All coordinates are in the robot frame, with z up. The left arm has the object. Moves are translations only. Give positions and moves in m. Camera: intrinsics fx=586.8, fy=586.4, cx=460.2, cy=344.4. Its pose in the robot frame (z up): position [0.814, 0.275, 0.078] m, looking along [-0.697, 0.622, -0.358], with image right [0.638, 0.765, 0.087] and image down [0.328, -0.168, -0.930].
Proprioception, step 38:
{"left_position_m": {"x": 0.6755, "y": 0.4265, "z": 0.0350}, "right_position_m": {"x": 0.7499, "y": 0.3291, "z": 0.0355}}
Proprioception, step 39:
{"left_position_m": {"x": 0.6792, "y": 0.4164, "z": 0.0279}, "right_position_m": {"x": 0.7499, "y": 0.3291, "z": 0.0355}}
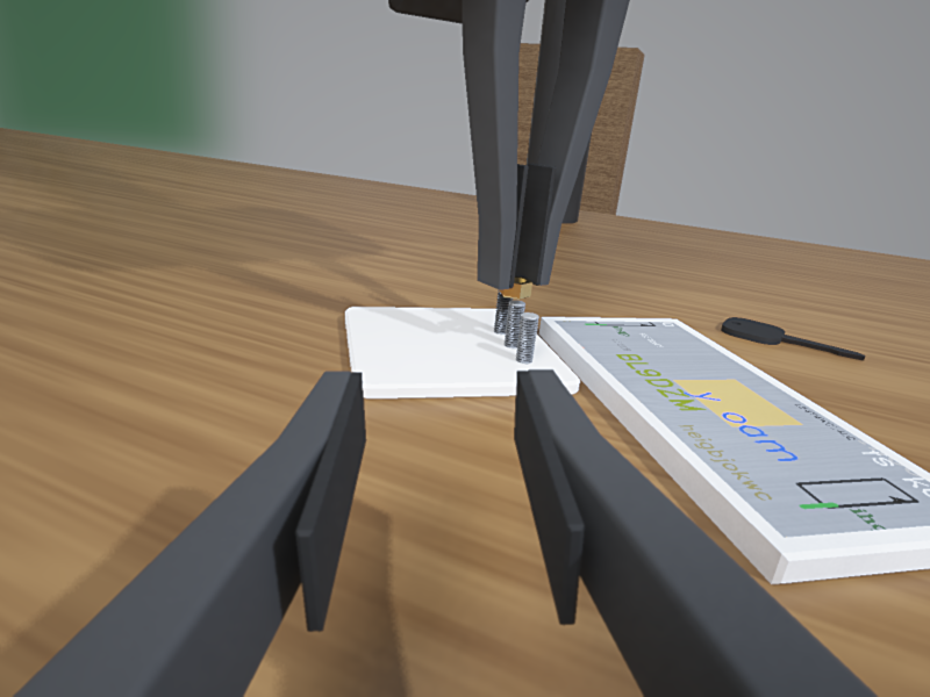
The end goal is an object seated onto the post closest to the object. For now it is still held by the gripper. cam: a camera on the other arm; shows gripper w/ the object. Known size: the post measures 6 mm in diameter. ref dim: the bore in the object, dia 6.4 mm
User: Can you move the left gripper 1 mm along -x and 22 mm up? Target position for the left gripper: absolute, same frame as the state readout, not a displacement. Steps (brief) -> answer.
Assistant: Now at {"x": 0.6792, "y": 0.4164, "z": 0.0279}
Move by {"x": -0.0010, "y": 0.0000, "z": 0.0220}
x: 0.6792 - 0.0010 = 0.6782
y: 0.4164 + 0.0000 = 0.4164
z: 0.0279 + 0.0220 = 0.0499
Final answer: {"x": 0.6782, "y": 0.4164, "z": 0.0499}
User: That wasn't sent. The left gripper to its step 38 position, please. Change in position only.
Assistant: {"x": -0.0037, "y": 0.0101, "z": 0.0071}
